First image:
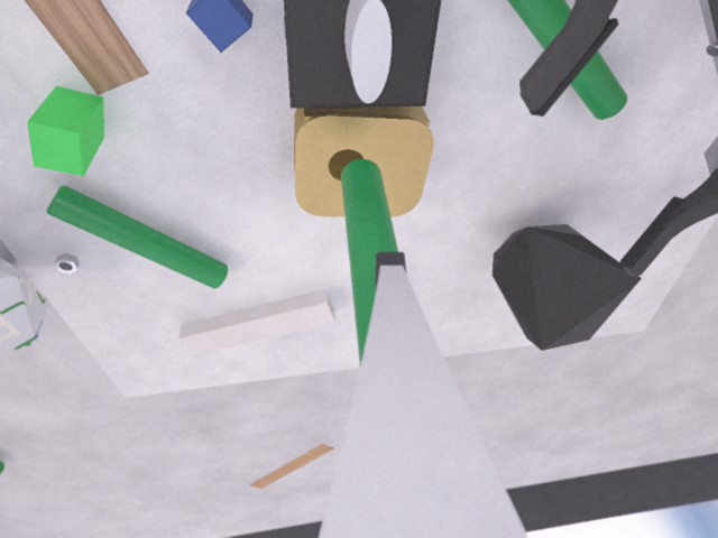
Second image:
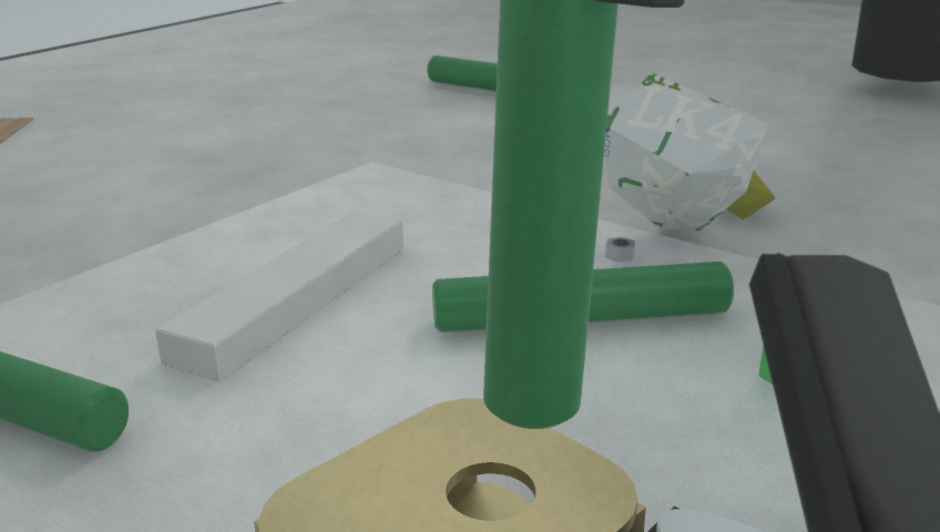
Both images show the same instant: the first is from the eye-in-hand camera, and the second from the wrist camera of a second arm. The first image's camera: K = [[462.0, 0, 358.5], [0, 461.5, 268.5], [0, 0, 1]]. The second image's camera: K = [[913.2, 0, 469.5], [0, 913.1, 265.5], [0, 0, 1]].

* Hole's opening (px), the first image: (346, 165)
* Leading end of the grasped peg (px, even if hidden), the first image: (360, 175)
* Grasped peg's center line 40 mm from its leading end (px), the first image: (371, 241)
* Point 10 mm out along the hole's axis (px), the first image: (349, 178)
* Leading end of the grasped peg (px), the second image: (531, 405)
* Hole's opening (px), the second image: (490, 490)
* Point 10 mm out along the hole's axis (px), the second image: (490, 445)
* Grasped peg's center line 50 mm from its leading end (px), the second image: (551, 103)
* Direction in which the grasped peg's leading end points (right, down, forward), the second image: [-0.03, 0.91, 0.41]
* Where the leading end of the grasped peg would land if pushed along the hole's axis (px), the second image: (529, 525)
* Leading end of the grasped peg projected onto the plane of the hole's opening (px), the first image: (353, 143)
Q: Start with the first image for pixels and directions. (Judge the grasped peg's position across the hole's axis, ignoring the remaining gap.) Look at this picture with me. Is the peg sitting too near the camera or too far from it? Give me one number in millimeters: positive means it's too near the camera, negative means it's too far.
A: +10.4 mm
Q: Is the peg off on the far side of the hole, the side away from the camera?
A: No
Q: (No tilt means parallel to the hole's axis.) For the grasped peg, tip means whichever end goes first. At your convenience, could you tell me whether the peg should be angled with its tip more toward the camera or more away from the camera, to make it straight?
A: Toward
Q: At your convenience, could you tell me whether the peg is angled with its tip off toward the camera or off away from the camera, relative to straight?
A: Away
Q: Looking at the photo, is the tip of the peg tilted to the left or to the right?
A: To the right.
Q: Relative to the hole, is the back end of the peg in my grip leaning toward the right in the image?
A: No
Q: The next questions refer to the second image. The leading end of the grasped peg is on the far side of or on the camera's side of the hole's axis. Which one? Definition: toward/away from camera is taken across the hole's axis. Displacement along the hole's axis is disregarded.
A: Camera's side
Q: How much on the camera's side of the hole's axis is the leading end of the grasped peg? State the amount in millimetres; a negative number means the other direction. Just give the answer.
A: 9.2
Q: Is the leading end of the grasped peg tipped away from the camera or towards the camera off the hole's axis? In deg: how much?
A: Towards, 1°
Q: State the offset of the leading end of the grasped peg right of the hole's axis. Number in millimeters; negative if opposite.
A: 6.9
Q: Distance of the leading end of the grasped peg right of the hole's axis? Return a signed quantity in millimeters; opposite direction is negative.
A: 6.9
